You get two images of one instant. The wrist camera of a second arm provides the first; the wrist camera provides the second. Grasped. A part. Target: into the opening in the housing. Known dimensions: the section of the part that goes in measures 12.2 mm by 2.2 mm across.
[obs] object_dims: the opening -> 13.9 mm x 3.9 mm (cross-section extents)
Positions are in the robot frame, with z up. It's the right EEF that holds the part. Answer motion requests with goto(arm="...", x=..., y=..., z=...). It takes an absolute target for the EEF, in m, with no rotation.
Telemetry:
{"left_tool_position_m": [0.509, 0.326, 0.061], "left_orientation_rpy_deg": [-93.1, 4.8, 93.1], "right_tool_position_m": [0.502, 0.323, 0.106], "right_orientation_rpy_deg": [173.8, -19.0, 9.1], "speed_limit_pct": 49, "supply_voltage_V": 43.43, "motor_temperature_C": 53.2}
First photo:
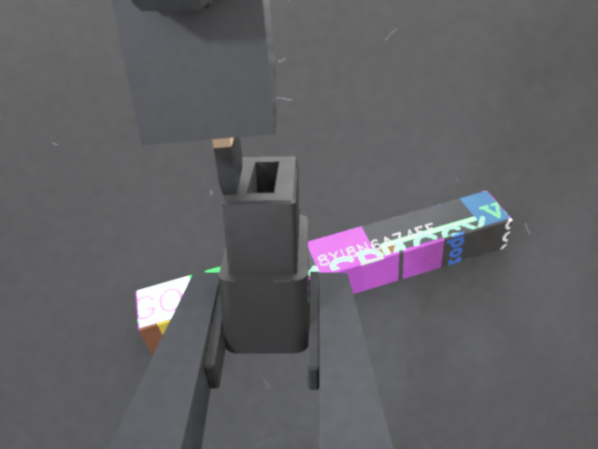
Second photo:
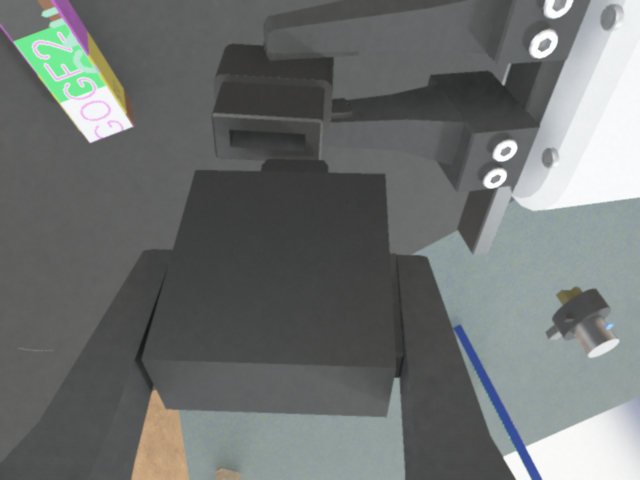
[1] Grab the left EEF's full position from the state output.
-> [0.509, 0.326, 0.061]

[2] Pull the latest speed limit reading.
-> 49%
